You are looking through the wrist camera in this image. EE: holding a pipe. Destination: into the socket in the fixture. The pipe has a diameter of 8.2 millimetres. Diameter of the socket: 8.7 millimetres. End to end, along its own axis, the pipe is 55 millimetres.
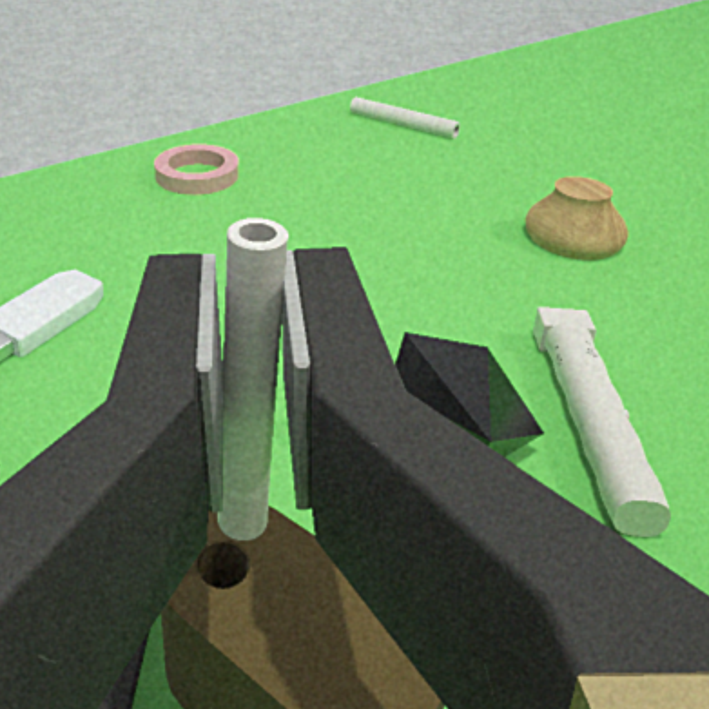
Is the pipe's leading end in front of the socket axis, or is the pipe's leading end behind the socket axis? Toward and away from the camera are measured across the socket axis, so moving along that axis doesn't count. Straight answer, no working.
Behind

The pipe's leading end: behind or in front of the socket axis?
Behind
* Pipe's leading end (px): [242, 518]
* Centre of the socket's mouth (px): [222, 563]
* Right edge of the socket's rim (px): [248, 563]
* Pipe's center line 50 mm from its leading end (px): [255, 263]
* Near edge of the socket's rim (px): [222, 587]
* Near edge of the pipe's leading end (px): [243, 540]
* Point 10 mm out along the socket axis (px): [221, 522]
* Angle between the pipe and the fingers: 89.9°
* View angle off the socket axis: 36.9°
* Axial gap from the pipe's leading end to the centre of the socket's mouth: 8.7 mm
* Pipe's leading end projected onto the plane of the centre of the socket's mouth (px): [242, 554]
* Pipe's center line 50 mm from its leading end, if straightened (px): [240, 263]
